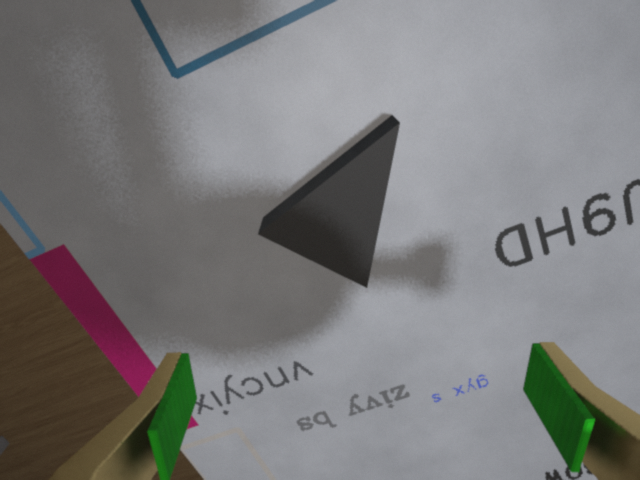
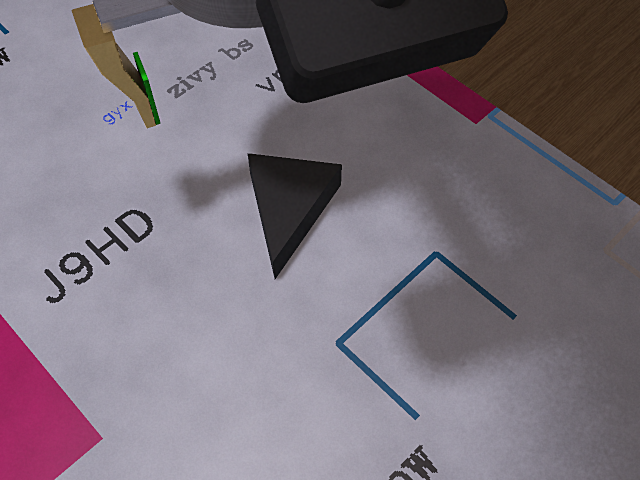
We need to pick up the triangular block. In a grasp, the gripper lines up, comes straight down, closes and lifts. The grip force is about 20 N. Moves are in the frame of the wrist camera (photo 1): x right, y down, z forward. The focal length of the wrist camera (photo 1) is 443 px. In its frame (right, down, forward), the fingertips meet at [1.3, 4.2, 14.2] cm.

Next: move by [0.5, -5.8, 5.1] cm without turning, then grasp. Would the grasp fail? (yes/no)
no

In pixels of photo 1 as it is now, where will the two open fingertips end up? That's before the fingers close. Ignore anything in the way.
[239, 206] and [483, 199]

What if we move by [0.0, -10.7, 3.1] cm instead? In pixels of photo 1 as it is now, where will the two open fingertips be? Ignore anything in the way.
[216, 79] and [489, 70]

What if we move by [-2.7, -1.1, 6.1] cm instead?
[172, 312] and [405, 305]

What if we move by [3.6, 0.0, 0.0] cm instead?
[305, 374] and [639, 364]

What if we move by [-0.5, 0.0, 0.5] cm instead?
[182, 371] and [504, 362]

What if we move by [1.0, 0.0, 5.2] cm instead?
[248, 339] and [493, 332]

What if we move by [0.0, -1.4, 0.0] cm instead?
[193, 331] and [526, 322]

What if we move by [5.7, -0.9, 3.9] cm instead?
[360, 324] and [622, 317]

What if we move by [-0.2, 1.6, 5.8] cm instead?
[225, 371] and [461, 364]
